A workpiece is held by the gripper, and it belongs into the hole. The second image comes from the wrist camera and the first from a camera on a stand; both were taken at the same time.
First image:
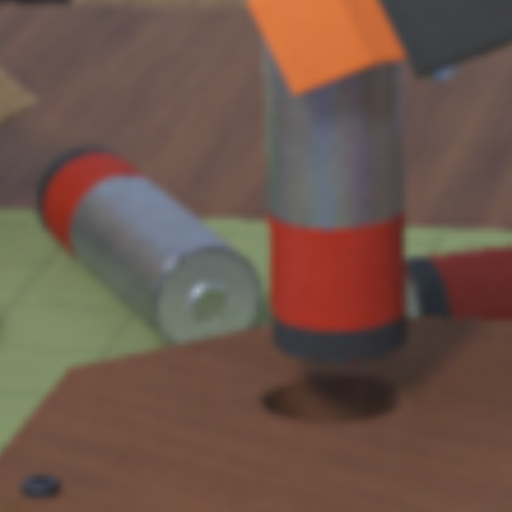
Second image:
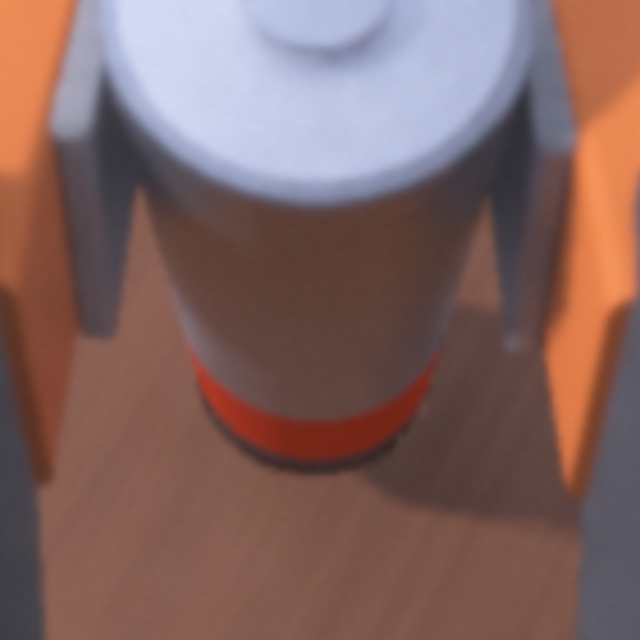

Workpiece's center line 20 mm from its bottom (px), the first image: (336, 220)
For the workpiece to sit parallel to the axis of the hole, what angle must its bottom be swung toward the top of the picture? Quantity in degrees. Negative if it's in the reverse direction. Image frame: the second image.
0
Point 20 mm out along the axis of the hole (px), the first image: (329, 277)
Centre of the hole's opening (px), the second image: (314, 367)
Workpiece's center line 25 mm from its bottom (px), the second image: (313, 278)
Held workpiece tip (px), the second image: (314, 358)
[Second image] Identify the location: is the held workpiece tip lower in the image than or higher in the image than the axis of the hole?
Lower
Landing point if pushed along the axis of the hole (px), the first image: (340, 398)
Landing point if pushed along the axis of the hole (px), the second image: (313, 381)
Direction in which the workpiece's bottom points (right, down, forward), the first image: [0.07, 0.96, 0.28]
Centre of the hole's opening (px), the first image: (331, 397)
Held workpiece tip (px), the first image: (339, 341)
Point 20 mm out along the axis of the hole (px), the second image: (315, 313)
